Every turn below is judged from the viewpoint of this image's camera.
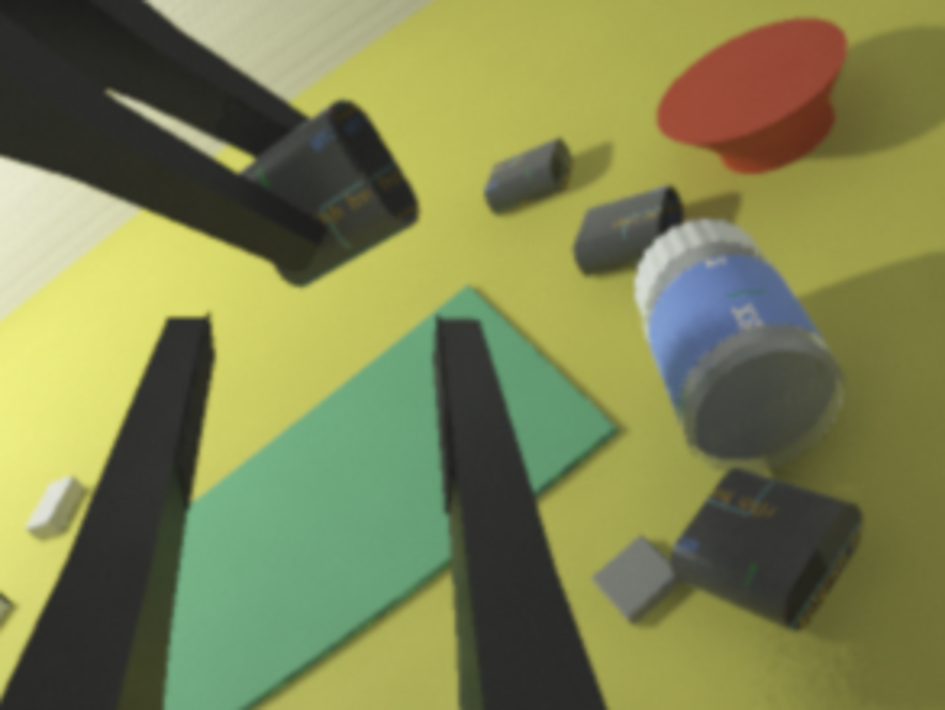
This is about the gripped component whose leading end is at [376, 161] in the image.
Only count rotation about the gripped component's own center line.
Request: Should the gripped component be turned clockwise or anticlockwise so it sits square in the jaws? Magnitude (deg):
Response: 20° anticlockwise
